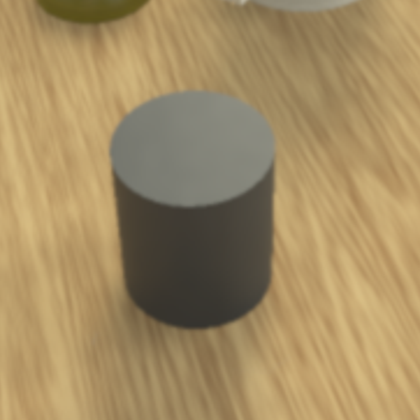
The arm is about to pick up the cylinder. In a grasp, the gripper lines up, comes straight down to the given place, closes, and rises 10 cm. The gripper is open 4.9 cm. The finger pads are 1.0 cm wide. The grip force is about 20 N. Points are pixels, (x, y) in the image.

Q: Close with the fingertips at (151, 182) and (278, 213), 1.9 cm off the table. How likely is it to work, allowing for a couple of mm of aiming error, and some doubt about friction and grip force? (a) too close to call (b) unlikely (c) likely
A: a
